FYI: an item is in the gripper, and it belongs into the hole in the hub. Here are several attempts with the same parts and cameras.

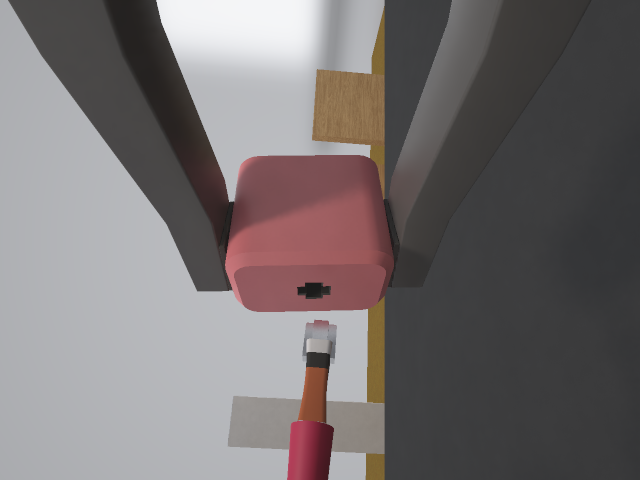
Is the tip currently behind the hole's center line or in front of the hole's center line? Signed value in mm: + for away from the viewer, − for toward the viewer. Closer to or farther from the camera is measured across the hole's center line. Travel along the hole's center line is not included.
2

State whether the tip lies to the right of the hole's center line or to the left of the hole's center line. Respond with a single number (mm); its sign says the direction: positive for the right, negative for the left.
2

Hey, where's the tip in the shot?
(321, 326)

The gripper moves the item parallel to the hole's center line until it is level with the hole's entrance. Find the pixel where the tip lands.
(320, 293)

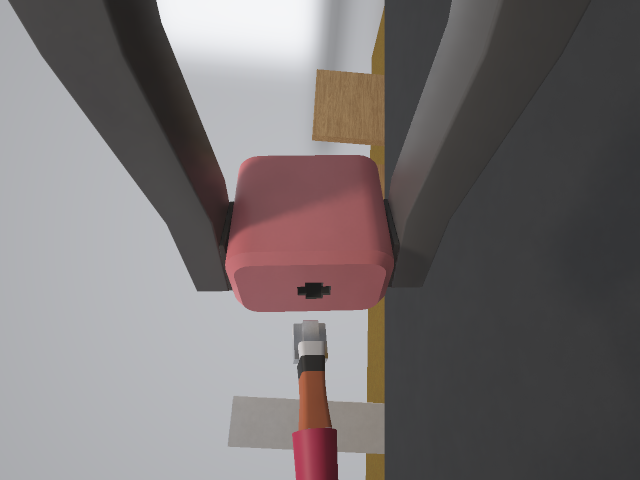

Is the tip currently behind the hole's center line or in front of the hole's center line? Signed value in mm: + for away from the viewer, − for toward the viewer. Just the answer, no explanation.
-2

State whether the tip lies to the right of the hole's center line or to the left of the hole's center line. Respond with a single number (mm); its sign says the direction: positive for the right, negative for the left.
-2

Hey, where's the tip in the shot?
(308, 325)

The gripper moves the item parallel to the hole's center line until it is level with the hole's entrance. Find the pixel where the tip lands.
(307, 287)

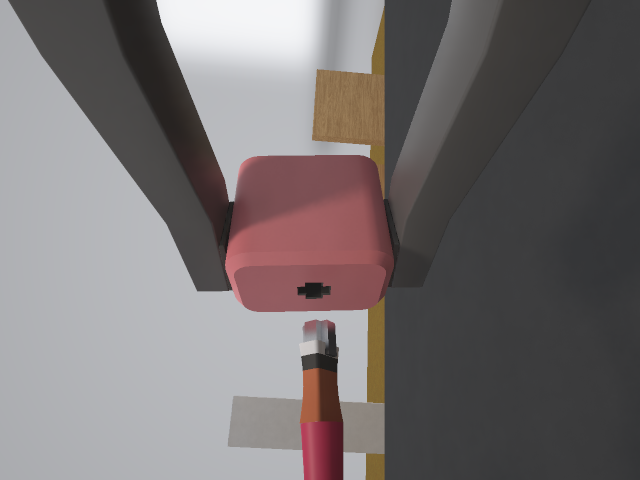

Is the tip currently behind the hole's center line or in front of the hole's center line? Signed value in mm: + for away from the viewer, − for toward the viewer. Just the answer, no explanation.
4

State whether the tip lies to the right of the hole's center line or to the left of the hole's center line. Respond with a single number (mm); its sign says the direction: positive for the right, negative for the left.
1

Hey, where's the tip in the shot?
(318, 324)

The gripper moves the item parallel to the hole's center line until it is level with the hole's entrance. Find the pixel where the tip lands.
(318, 297)

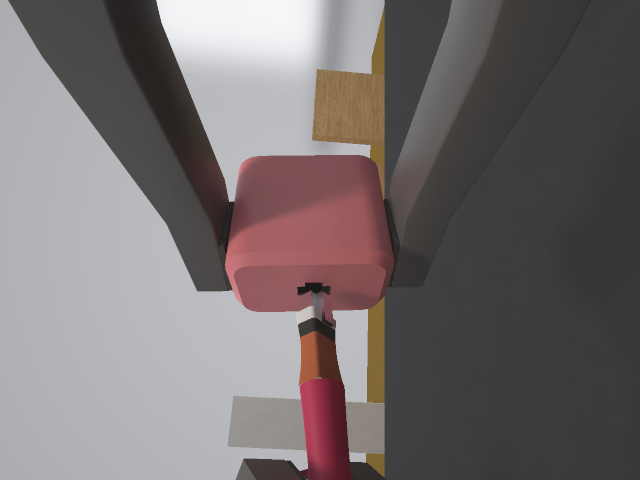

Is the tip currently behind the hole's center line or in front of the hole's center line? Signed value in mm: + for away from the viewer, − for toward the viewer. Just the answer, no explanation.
0

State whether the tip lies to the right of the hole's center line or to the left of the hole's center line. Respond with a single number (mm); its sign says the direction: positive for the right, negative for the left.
0

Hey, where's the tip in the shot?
(314, 299)

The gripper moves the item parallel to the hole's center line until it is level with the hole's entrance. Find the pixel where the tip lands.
(314, 290)
